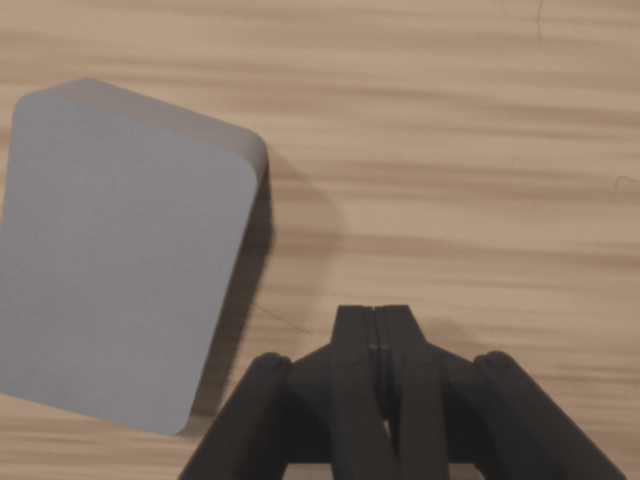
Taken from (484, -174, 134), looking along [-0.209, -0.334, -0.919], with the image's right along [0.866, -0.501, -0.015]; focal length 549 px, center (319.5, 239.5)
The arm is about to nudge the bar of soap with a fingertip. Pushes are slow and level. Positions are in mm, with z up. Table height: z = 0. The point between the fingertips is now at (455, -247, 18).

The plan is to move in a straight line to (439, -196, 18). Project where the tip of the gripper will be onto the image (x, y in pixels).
(205, 203)

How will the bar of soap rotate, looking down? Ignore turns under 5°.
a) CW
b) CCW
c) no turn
b
